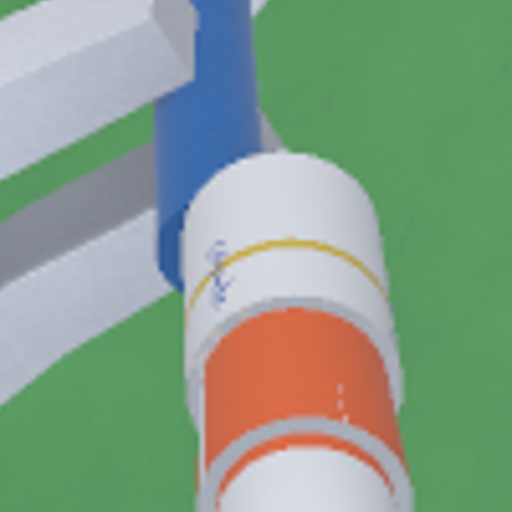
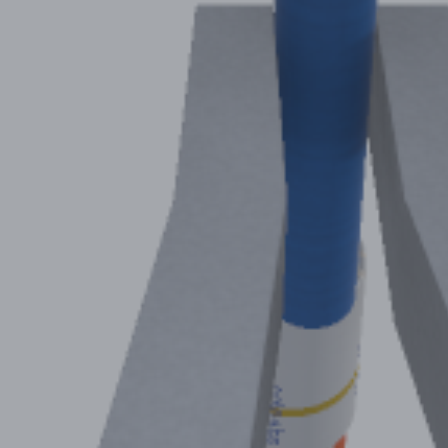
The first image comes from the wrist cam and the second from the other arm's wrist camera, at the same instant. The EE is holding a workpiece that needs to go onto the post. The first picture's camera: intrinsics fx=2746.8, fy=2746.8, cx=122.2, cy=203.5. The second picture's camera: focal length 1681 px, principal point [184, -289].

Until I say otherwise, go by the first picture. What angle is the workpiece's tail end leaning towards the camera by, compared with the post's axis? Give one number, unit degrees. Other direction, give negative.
0
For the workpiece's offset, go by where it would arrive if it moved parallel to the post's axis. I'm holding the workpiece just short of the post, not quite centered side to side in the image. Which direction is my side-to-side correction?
Leftward.
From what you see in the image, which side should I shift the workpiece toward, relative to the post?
The left
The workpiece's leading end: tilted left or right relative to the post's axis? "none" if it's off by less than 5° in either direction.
none
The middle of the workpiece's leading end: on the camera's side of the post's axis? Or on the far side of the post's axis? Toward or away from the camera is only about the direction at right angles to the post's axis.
camera's side
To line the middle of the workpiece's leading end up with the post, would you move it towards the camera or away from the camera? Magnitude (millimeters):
1.0 mm away
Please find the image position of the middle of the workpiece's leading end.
[280, 237]
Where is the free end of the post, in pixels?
[213, 250]
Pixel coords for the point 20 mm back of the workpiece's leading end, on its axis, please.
[291, 362]
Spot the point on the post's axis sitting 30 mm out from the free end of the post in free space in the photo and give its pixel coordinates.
[222, 446]
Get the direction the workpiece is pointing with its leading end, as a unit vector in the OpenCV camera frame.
[0.01, -0.47, 0.88]
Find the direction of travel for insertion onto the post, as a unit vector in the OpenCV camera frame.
[0.01, -0.47, 0.88]
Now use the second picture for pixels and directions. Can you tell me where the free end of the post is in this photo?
[309, 291]
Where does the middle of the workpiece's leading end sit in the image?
[291, 254]
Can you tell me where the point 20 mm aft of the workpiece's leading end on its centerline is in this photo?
[286, 375]
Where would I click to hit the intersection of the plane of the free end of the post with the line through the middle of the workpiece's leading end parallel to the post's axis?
[291, 251]
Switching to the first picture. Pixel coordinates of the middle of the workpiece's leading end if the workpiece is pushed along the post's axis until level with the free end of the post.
[280, 235]
